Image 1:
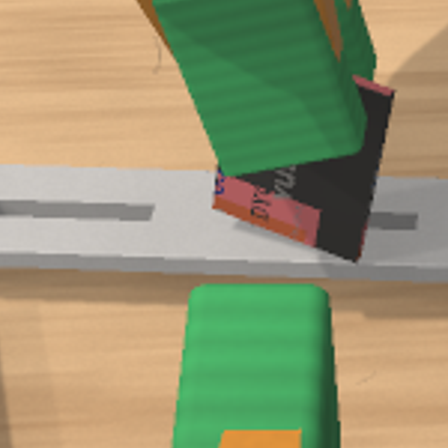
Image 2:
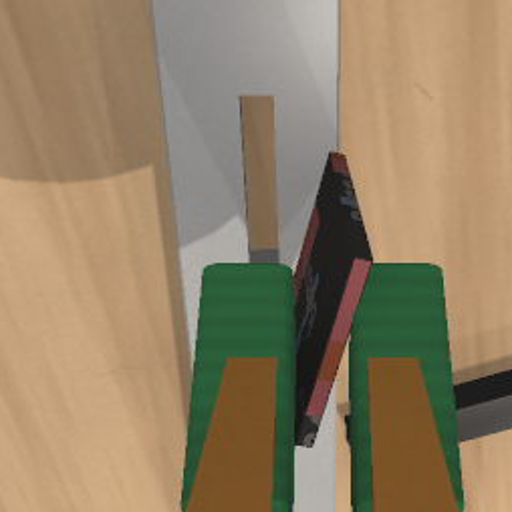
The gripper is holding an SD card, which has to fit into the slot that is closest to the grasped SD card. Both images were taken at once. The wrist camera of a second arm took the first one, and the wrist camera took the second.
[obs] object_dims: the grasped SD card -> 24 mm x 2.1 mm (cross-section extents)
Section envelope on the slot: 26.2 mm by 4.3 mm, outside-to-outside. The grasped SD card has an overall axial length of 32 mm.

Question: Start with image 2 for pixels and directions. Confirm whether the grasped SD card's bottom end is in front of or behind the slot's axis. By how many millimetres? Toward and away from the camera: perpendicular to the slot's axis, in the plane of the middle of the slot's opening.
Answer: 6.3 mm behind
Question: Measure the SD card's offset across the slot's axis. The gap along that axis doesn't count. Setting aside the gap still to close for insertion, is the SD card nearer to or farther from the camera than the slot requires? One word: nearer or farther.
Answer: farther
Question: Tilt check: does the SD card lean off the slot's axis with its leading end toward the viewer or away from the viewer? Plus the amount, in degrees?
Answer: 11 deg away
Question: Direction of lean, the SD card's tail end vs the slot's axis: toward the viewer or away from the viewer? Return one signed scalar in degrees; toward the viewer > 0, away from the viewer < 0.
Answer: +11
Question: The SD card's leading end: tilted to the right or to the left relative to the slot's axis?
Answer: left
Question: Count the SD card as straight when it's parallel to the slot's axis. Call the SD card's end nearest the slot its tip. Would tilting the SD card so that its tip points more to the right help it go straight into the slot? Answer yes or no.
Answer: yes
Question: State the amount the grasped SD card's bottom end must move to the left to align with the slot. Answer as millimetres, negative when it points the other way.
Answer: +7.1
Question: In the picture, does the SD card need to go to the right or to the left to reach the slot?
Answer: It needs to go to the left.
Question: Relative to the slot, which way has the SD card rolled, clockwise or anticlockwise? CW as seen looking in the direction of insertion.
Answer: clockwise
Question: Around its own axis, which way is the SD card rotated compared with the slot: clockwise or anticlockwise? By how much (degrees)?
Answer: 16 deg clockwise
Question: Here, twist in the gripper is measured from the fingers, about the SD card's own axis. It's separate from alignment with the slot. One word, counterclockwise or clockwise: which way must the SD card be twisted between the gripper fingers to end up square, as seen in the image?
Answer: counterclockwise
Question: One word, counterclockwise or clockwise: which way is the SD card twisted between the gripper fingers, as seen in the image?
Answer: clockwise
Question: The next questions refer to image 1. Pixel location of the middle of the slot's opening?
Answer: (334,219)
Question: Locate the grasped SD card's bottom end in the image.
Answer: (286,232)
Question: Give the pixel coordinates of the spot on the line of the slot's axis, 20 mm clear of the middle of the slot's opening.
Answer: (328,113)
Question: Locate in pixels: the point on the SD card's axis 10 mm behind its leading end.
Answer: (294,183)
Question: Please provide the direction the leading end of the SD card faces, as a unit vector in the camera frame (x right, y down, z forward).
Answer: [-0.18, 0.69, 0.70]
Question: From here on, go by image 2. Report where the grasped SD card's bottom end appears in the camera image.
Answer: (313,234)
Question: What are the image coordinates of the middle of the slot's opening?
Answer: (260,184)
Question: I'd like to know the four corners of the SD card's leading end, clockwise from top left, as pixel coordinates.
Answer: (329,150), (344,154), (298,312), (283,309)
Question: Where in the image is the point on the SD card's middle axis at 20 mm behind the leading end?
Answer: (324,304)
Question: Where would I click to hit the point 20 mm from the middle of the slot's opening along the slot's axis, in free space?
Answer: (256,276)
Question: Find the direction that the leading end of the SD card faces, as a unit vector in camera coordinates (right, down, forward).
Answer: [-0.07, -0.46, 0.89]
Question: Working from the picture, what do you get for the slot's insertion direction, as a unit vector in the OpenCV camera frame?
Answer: [-0.03, -0.62, 0.79]
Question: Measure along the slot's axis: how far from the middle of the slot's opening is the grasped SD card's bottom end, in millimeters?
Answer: 2.4 mm
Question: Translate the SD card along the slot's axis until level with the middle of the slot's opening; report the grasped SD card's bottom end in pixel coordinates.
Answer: (312,224)
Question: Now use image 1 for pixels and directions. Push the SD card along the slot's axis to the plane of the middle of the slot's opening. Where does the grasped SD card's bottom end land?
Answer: (287,245)
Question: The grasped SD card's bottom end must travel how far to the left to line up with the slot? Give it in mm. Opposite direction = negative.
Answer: -7.5
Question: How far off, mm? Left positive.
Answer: 7.5 mm
